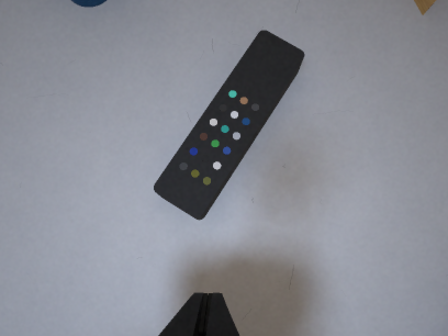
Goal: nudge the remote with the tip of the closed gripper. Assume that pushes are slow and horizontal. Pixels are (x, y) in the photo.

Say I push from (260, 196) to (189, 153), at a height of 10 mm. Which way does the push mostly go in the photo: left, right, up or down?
left

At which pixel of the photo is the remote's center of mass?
(231, 124)

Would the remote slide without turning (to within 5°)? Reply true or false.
false
